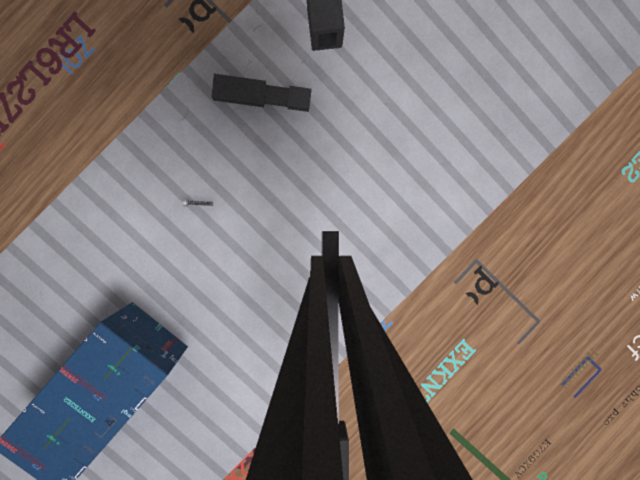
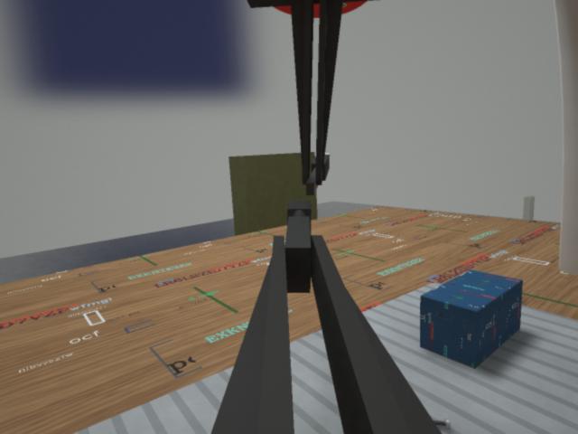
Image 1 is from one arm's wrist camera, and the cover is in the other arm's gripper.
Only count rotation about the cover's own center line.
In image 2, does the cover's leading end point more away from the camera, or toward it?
away
